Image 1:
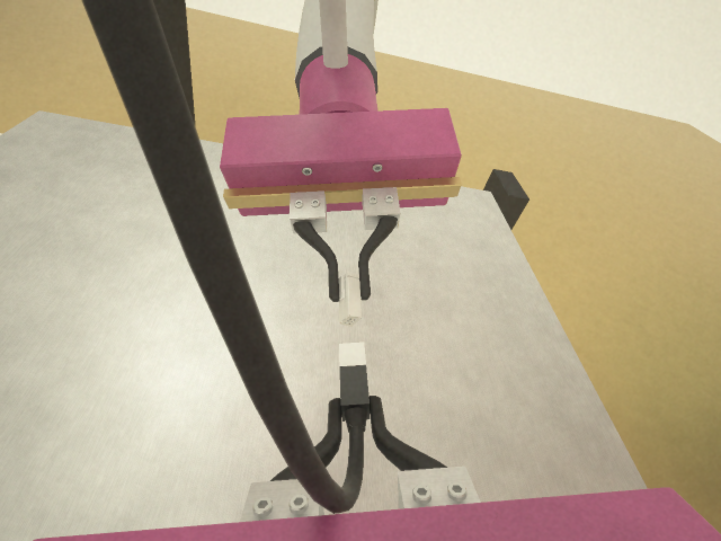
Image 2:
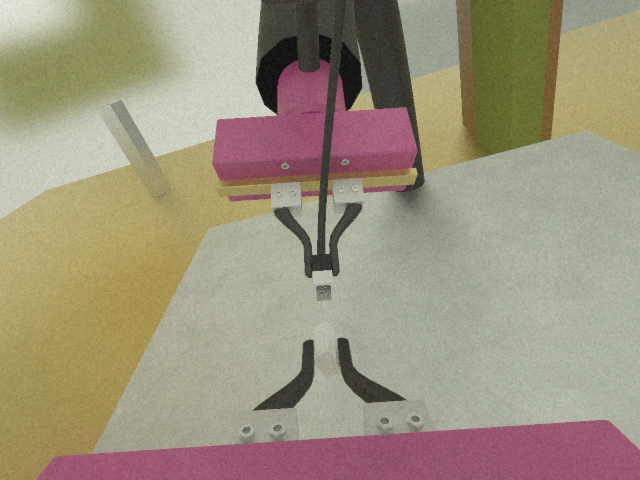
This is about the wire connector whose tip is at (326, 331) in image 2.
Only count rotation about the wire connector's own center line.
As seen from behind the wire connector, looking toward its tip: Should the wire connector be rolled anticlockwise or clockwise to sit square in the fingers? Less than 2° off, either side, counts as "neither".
Clockwise
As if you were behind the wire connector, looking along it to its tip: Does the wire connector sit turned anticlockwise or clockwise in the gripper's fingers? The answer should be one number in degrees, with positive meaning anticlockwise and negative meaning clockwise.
31
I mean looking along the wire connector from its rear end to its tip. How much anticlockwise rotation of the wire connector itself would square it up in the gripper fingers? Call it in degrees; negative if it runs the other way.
-31
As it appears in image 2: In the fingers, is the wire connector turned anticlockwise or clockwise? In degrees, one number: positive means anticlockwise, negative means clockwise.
31
